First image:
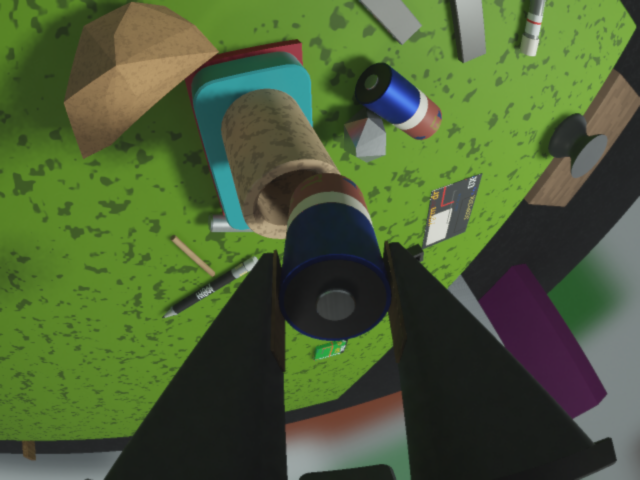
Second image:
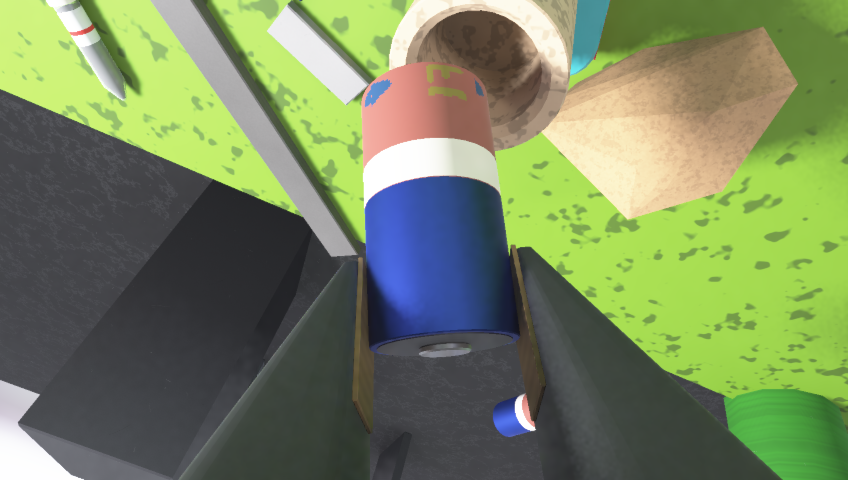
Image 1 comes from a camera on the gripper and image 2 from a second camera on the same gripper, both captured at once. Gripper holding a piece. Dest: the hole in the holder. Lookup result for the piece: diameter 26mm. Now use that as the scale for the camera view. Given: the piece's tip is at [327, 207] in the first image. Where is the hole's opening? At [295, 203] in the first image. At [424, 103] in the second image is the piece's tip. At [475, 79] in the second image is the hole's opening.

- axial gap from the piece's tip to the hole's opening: 8.0 mm
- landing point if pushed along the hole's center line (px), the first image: [319, 192]
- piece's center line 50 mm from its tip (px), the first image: [335, 302]
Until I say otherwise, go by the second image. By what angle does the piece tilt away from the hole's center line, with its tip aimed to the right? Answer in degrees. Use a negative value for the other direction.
-23
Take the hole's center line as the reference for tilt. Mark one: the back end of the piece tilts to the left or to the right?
right
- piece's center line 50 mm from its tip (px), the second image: [444, 346]
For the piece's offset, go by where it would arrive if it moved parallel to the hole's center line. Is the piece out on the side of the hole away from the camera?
Yes
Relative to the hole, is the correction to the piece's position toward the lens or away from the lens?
Toward the lens
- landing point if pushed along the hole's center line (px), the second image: [433, 83]
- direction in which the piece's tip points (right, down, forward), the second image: [-0.07, -0.93, 0.35]
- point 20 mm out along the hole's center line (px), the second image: [457, 134]
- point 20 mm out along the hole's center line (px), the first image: [313, 245]
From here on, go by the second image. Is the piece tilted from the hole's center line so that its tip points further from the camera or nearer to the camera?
nearer
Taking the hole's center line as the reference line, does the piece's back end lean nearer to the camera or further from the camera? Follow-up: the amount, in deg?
further, 16°
